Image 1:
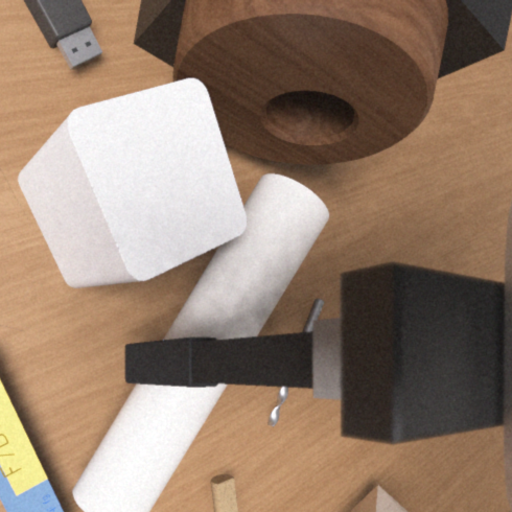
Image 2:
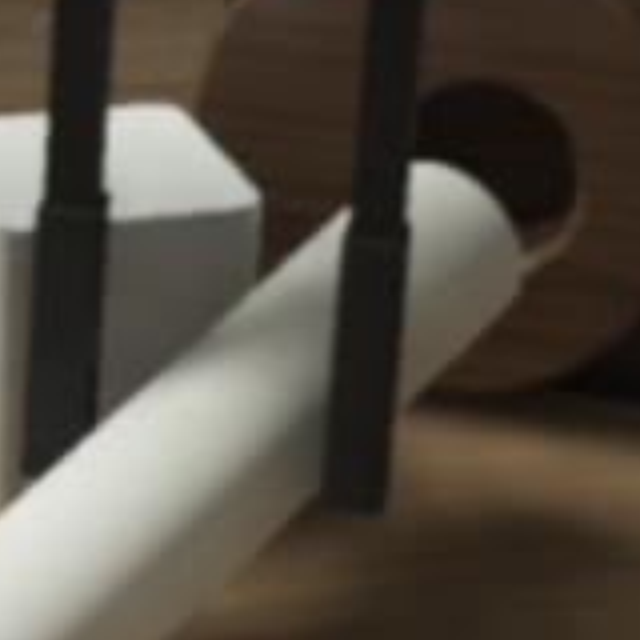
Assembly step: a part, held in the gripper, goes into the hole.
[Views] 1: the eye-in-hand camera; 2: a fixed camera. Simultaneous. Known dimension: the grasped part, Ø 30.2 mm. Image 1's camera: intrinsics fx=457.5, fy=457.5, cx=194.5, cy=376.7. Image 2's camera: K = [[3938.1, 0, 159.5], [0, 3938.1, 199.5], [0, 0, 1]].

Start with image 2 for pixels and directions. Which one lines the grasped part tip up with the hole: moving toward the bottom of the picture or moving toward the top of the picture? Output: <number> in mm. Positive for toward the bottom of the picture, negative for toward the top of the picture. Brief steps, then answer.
Leading end at (444, 242), hole at (483, 179)
Gap along the axis ≈ 30.1 mm
Pushed straight in, it lands at (484, 179)
Its miss has a component of 0.1 px toward the bottom of the picture
Scale that way ≈ 5.3 px/mm
Offset = 0.1 / 5.3 = 0.0 mm
Answer: 0.0
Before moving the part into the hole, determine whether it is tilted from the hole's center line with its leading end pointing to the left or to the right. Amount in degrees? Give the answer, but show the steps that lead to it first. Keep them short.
Leading end at (444, 242)
50 mm back along its center line: (283, 392)
If it were straight, that would be at (370, 358)
The difference has a component of 92.4 px to the left
At about 6.13 px/mm, that's 92.4 / 6.13 = 15.1 mm
Its tail end leans asin(15.1 / 50) = 18° that way, so its leading end points to the right
Answer: Right, 18 deg
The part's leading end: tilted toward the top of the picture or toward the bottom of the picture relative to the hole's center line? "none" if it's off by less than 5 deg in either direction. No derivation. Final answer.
Up
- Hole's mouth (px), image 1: (308, 120)
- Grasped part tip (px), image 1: (293, 200)
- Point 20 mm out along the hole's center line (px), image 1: (298, 173)
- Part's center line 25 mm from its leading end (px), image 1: (259, 256)
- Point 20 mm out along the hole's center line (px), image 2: (457, 220)
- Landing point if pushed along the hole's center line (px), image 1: (308, 120)
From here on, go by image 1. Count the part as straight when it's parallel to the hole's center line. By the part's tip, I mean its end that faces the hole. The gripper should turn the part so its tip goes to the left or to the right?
So the tip goes to the left.
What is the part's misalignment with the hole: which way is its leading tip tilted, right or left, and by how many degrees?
Right, 21 degrees
